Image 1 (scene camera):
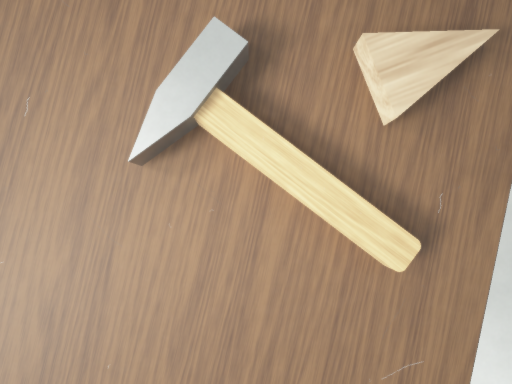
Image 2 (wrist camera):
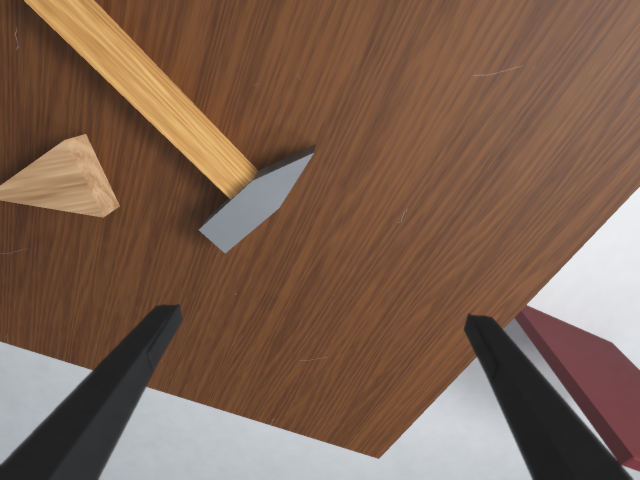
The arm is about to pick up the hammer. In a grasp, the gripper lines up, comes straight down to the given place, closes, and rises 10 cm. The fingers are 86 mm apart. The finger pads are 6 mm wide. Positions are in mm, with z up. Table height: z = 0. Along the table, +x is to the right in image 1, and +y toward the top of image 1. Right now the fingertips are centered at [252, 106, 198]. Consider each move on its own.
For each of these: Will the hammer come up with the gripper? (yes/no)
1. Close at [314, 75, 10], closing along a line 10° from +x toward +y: no
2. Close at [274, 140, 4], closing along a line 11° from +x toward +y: no
